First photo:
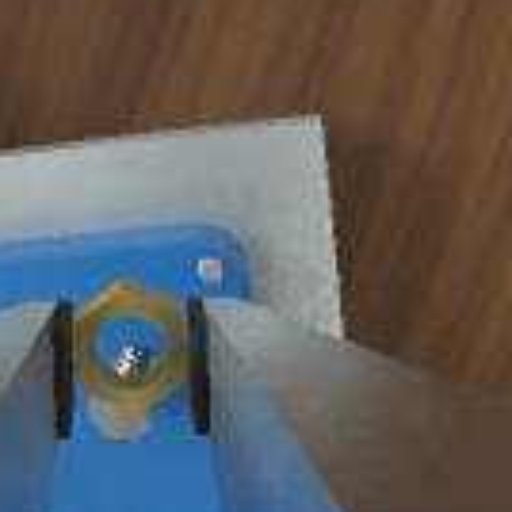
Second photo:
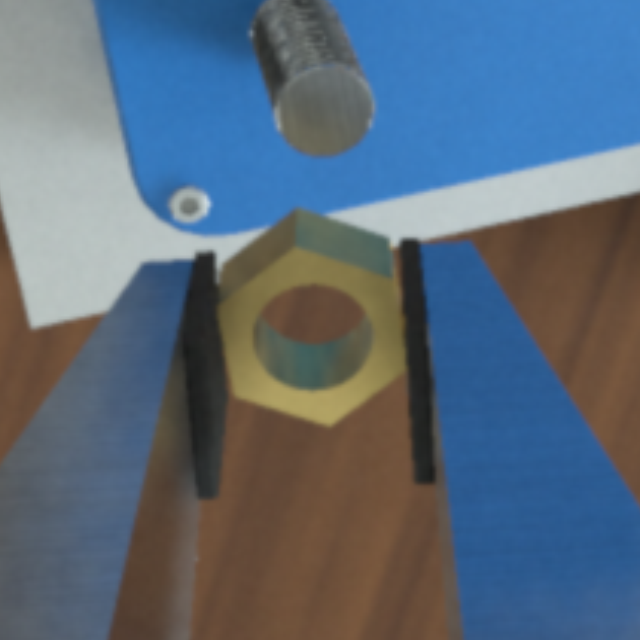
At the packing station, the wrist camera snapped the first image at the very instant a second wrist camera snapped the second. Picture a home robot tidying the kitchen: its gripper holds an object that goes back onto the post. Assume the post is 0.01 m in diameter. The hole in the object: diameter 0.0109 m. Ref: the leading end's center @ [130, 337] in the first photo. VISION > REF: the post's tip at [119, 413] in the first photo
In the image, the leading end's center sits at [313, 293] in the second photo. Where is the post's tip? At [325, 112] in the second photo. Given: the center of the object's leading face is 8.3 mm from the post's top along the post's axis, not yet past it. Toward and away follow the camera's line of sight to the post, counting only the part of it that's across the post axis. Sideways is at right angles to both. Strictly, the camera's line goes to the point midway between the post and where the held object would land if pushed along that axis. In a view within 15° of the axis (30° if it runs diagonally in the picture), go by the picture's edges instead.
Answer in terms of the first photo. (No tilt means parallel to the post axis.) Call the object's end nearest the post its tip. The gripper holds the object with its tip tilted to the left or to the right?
The tip is tilted to the left.

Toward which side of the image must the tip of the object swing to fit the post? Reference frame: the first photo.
Right

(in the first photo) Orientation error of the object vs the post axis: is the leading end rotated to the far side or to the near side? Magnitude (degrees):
3° to the far side

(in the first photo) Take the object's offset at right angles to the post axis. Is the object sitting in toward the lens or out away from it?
in

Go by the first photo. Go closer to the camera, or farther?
Farther.
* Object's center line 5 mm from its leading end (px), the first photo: [130, 346]
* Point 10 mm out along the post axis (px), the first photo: [109, 434]
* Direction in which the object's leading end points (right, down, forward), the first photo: [-0.02, -0.14, 0.99]
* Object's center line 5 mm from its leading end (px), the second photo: [313, 319]
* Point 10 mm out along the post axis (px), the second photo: [340, 154]
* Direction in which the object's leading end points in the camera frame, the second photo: [-0.05, -0.31, 0.95]
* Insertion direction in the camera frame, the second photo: [-0.19, -0.30, 0.94]
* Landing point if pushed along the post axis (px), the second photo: [302, 253]
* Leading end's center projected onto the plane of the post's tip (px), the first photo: [137, 324]
